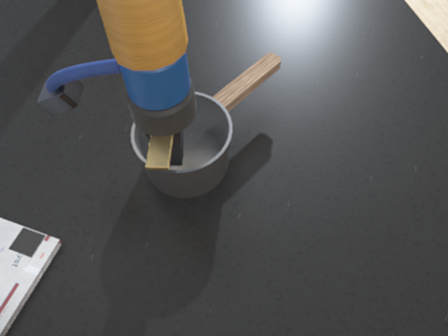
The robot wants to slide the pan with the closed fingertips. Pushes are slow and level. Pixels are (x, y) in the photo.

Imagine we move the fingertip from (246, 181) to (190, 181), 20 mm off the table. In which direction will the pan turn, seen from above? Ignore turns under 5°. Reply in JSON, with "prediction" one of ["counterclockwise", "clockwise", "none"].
{"prediction": "clockwise"}
